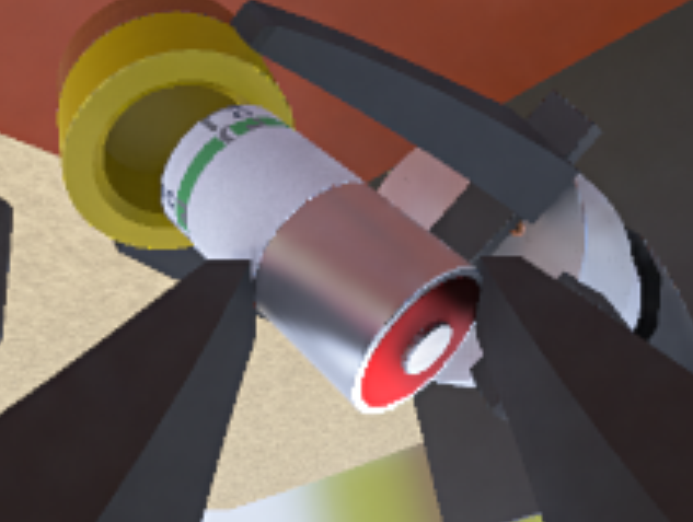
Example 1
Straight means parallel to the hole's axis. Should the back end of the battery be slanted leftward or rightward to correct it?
It should be slanted leftward.
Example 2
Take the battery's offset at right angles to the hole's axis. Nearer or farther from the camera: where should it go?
nearer
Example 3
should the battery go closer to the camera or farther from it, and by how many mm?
closer to the camera, 1 mm
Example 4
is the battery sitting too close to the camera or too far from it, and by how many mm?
too far from the camera, 1 mm
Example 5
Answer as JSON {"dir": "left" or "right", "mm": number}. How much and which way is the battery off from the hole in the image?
{"dir": "right", "mm": 7}
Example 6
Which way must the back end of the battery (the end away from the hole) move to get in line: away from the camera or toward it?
Toward it
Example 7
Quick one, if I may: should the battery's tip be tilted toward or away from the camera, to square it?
Away
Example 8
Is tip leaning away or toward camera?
toward
